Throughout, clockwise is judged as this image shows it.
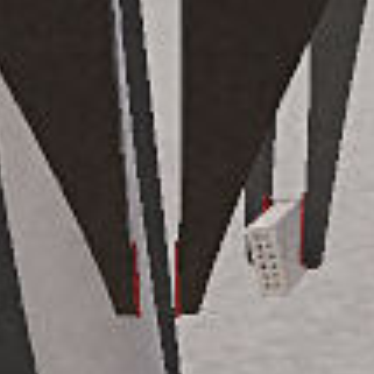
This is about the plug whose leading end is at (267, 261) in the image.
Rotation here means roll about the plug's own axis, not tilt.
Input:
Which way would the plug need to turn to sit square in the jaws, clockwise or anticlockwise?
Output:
Clockwise
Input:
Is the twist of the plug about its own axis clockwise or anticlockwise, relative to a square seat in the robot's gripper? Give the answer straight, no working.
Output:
Anticlockwise
